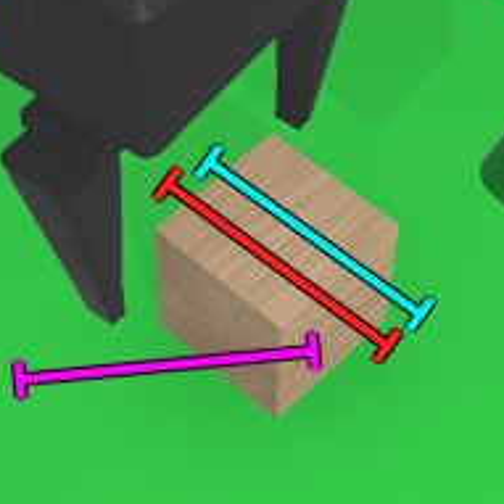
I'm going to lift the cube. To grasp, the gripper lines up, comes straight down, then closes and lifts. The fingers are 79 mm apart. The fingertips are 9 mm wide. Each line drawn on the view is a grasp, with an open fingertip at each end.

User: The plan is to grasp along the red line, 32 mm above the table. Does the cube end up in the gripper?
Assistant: Yes.
